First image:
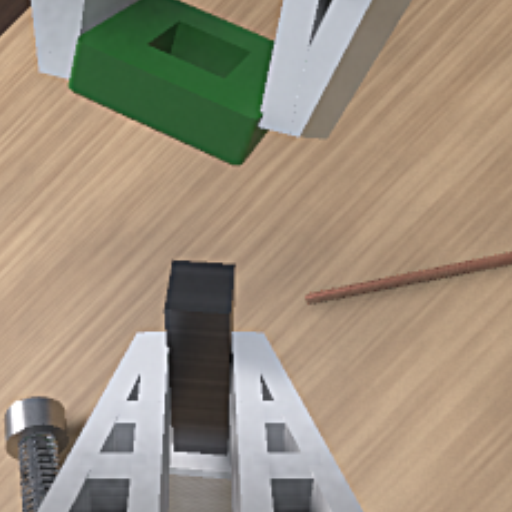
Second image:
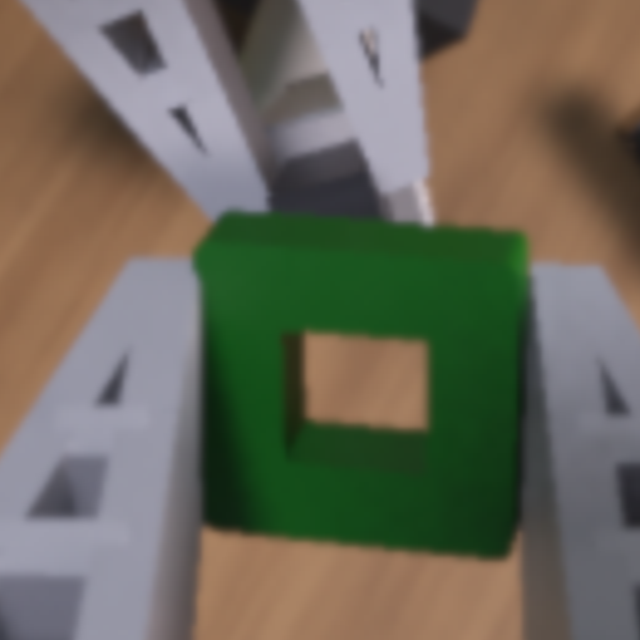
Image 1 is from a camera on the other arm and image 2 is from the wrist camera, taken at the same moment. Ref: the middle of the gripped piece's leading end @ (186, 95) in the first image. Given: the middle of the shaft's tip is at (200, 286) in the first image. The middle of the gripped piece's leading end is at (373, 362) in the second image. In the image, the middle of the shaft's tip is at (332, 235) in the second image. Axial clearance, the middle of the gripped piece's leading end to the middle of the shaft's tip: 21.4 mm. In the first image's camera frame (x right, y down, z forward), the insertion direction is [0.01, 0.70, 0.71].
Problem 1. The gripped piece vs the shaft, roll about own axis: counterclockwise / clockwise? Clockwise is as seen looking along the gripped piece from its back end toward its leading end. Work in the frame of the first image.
Clockwise

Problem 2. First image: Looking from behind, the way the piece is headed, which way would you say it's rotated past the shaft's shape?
Clockwise.

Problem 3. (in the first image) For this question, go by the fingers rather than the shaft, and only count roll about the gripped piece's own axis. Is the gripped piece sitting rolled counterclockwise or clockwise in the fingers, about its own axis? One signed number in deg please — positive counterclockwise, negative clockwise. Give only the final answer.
2

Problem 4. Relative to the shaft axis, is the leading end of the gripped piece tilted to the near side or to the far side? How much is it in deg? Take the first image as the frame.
Near side, 8°

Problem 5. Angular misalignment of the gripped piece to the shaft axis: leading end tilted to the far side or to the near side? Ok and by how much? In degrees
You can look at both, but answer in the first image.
Near side, 8°

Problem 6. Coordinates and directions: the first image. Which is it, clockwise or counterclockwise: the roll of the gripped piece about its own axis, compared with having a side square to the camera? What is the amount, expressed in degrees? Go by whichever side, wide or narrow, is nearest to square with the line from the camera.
Clockwise, 15°

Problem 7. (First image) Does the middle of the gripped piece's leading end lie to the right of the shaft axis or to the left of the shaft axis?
Left

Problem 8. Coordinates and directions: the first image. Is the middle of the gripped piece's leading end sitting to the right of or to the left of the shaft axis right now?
Left

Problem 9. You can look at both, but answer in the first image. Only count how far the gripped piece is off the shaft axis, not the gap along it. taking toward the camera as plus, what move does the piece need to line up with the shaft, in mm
+4.6 mm

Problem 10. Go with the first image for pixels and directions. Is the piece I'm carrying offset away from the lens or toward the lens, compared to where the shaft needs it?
It's offset away from the lens.

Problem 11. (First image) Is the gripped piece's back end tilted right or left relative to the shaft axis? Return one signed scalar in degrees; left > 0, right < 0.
-16
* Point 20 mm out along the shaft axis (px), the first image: (198, 139)
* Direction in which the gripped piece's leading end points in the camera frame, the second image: [0.20, -0.30, 0.94]
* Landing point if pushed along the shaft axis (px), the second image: (373, 294)
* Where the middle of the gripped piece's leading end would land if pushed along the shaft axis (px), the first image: (191, 254)

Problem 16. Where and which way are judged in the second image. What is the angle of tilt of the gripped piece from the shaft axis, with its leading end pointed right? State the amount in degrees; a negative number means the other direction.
12

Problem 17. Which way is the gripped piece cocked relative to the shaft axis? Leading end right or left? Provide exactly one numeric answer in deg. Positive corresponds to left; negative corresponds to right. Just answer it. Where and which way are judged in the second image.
-12
